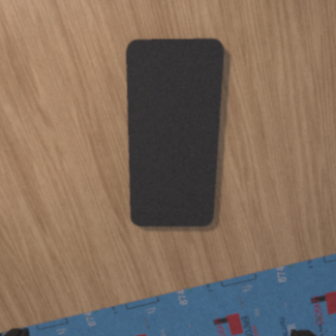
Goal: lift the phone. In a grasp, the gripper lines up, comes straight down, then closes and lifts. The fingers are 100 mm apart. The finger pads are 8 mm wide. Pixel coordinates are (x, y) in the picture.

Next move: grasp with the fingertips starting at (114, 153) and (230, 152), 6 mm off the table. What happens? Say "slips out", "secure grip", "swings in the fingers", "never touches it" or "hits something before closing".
secure grip
